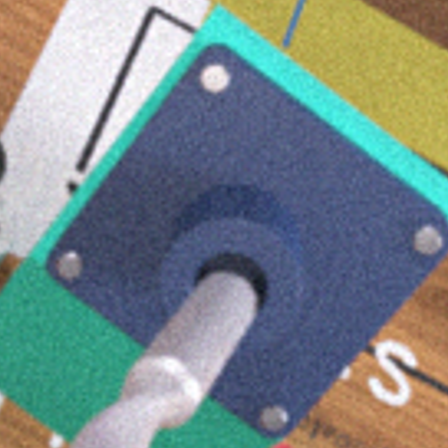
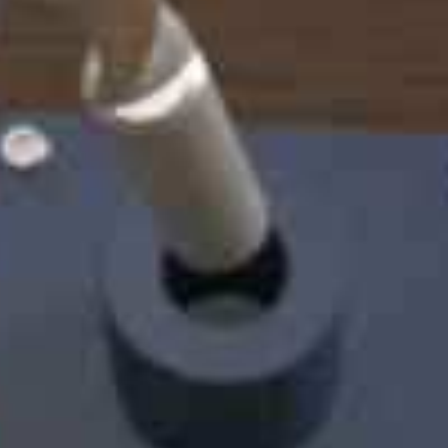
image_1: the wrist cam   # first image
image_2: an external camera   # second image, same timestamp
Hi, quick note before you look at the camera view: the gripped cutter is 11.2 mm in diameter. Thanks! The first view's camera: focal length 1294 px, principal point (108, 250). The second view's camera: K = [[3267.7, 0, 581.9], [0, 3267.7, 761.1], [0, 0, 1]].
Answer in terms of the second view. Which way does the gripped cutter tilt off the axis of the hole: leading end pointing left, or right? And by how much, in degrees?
7.8 degrees right
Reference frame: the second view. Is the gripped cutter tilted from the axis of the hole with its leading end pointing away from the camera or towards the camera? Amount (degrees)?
5.4 degrees away
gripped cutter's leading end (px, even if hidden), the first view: (226, 300)
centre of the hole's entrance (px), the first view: (229, 289)
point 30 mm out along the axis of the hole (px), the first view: (221, 341)
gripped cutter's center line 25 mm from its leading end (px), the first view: (194, 346)
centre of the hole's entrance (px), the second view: (223, 266)
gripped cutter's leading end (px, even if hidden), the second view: (216, 223)
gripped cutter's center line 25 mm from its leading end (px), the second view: (179, 148)
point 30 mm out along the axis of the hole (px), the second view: (219, 153)
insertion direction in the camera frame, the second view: [-0.09, 0.23, 0.97]
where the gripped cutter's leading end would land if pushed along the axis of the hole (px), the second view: (218, 260)
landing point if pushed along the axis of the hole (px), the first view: (229, 284)
